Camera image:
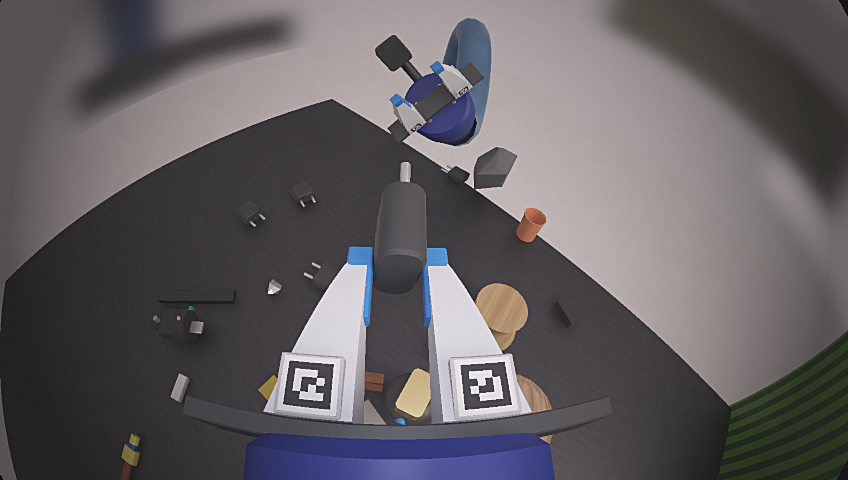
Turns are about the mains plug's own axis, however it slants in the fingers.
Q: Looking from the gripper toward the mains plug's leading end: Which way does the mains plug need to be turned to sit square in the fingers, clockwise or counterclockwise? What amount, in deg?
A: Counterclockwise, 9 degrees
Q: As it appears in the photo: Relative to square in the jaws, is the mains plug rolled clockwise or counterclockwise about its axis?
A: Clockwise
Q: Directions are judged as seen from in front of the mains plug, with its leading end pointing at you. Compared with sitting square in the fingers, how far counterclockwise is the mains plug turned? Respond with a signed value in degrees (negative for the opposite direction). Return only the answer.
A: 9
